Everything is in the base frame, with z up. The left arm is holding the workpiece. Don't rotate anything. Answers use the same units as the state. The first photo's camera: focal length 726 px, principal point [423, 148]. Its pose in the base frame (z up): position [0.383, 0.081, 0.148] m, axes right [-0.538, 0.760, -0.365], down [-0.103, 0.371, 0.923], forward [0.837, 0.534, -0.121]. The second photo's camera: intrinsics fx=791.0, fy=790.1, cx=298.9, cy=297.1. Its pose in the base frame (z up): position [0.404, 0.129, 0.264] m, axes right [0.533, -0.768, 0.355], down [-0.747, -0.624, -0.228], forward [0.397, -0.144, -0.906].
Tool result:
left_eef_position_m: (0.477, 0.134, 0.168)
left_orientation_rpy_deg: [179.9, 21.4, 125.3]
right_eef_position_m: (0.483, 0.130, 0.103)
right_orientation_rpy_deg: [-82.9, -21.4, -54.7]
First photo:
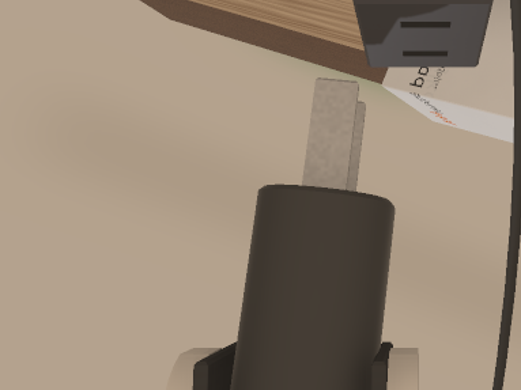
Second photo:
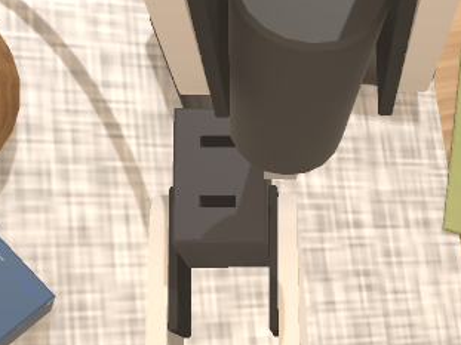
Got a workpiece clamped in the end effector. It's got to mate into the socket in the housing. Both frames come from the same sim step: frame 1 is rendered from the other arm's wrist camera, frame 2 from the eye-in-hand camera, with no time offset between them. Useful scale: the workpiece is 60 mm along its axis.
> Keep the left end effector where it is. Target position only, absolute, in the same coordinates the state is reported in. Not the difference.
(0.477, 0.134, 0.168)

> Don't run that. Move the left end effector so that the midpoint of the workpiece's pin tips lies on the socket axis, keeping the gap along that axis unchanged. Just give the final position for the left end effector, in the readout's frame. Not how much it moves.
(0.468, 0.142, 0.163)
